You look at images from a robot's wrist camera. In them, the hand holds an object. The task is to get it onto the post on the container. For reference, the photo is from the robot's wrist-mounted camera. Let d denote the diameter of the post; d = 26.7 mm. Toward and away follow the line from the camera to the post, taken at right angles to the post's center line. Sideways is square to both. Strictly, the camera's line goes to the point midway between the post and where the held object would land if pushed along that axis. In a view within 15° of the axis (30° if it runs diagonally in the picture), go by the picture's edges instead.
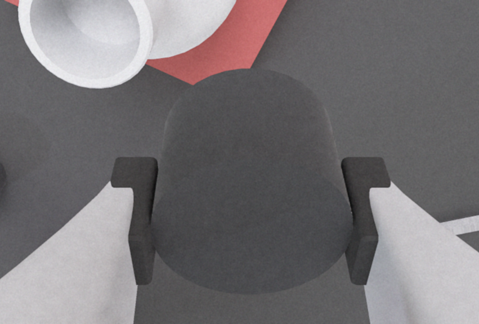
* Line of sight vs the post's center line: 28°
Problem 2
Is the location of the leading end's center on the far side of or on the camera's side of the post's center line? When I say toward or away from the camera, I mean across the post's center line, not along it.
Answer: Far side
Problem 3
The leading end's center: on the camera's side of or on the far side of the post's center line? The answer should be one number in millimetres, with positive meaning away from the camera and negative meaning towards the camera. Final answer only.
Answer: 0.9
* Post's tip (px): x=85, y=28
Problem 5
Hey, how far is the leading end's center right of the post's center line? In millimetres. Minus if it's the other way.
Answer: 35.8
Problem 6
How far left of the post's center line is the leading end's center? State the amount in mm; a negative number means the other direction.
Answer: -35.8
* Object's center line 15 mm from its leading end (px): x=249, y=196
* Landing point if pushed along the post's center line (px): x=250, y=98
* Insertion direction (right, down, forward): [0.07, -0.57, 0.82]
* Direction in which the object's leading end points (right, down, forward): [0.00, -0.66, 0.76]
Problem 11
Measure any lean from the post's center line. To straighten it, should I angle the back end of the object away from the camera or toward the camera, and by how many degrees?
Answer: Toward the camera, 4 degrees
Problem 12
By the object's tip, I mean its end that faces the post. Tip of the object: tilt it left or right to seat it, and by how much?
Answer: Right by 6°
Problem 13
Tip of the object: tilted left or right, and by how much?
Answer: Left by 6°
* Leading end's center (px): x=247, y=139
